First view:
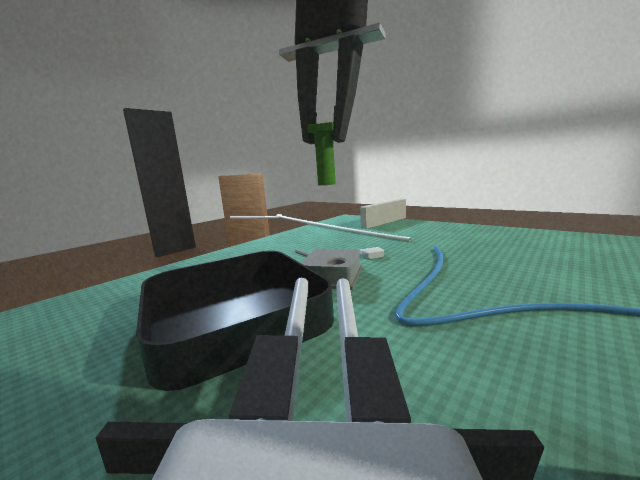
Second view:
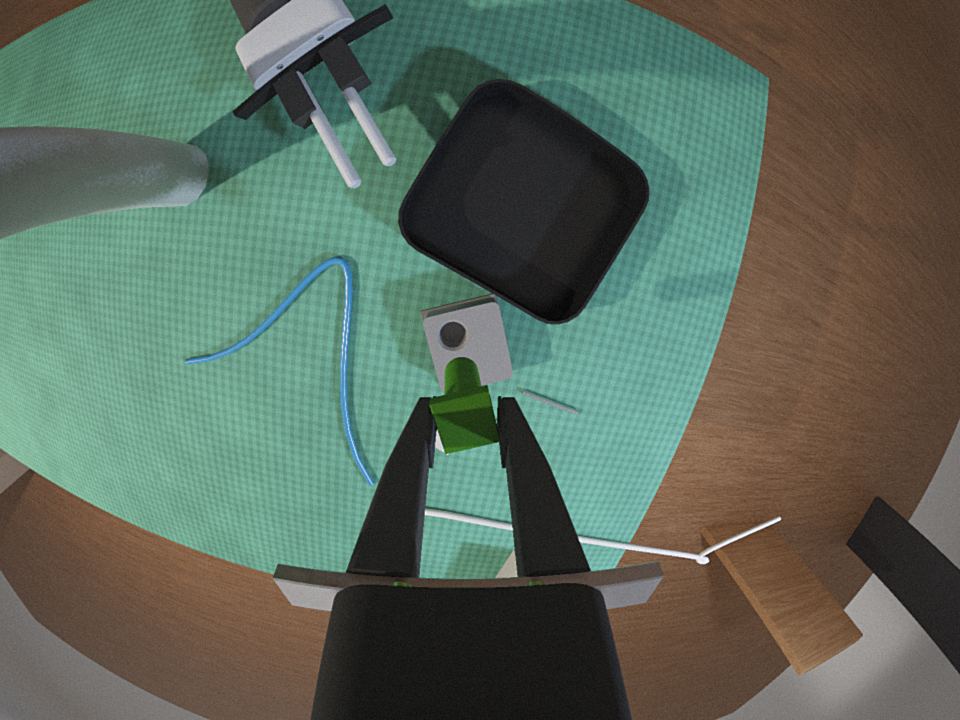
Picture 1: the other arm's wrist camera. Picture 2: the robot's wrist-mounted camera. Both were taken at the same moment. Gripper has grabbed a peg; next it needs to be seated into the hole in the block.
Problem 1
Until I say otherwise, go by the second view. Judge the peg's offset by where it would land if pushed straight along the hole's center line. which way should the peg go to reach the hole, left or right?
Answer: left

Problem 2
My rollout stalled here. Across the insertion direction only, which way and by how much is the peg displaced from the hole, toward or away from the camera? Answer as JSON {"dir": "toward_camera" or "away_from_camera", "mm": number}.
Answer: {"dir": "toward_camera", "mm": 2.2}
